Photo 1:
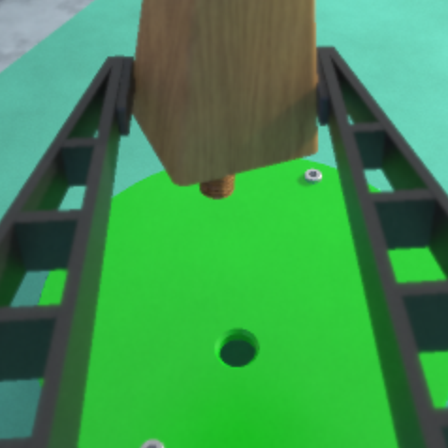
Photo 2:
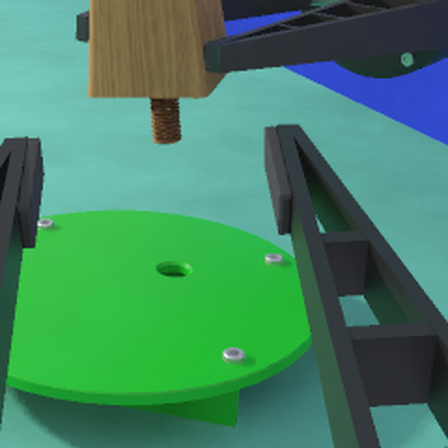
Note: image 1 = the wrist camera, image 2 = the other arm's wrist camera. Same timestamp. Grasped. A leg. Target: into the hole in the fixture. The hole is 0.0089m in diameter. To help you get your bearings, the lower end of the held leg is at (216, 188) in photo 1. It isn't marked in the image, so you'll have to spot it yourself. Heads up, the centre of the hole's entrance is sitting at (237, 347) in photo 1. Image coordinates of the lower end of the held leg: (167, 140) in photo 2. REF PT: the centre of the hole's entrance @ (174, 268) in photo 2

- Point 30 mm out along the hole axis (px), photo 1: (232, 260)
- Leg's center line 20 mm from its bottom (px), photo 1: (220, 112)
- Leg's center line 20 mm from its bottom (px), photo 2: (161, 67)
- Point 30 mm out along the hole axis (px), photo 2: (179, 170)
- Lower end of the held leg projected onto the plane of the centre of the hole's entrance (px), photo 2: (160, 283)
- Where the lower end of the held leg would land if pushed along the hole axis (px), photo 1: (224, 313)
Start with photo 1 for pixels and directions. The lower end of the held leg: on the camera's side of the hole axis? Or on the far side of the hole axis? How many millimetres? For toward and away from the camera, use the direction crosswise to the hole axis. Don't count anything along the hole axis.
9.9 mm to the far side
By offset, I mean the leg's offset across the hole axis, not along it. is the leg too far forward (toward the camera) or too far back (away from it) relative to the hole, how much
too far back, 9.9 mm
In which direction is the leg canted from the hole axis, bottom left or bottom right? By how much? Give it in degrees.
5.4° left
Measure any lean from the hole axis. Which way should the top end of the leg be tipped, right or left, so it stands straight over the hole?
It should be tipped left.
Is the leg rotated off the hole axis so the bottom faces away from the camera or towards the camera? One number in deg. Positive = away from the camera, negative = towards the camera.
-4.2
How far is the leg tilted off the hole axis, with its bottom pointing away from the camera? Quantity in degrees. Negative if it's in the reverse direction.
-4.2
